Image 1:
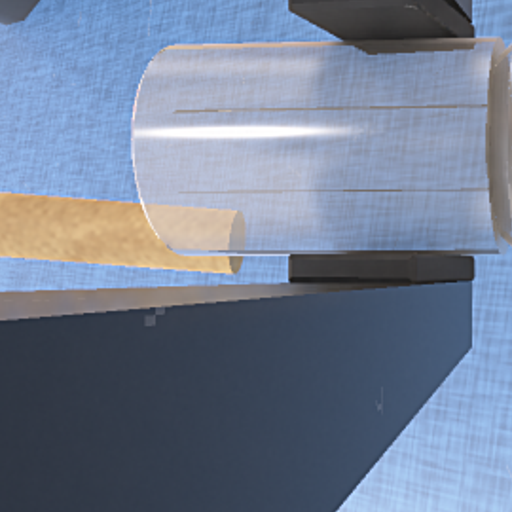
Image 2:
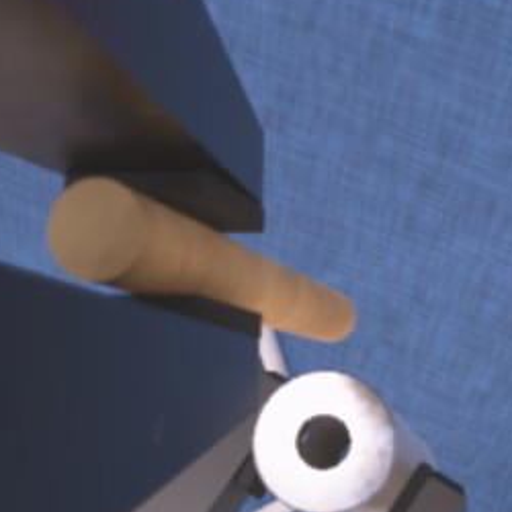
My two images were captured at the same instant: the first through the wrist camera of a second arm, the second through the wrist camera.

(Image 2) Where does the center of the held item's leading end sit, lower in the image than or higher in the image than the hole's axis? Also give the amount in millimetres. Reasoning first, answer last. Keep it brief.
Tip at (330, 316), hole at (323, 442)
Gap along the axis ≈ 0.7 mm
Pushed straight in, it lands at (331, 318)
Its miss has a component of 123.7 px up in the image
Scale that way ≈ 7.44 px/mm
Offset = 123.7 / 7.44 = 16.6 mm
So: Higher, 16.6 mm

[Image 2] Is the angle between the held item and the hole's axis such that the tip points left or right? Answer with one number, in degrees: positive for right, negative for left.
1

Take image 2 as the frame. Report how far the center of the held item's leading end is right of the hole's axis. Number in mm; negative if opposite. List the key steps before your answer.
Tip at (330, 316), hole at (323, 442)
Gap along the axis ≈ 0.7 mm
Pushed straight in, it lands at (331, 318)
Its miss has a component of 8.3 px right
Scale that way ≈ 7.42 px/mm
Offset = 8.3 / 7.42 = 1.1 mm
So: 1.1

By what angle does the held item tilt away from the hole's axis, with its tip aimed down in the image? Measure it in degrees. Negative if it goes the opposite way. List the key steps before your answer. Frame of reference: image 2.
Tip at (330, 316)
50 mm back along its center line: (209, 272)
If it were straight, that would be at (216, 181)
The difference has a component of 88.2 px down in the image
At about 10.98 px/mm, that's 88.2 / 10.98 = 8.0 mm
Its rear end leans asin(8.0 / 50) = 9° that way, so its tip points up in the image
So: -9
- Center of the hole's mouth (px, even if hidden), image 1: (181, 151)
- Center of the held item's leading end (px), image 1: (237, 242)
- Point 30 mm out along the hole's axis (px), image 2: (263, 406)
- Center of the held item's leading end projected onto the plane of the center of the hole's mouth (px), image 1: (243, 242)
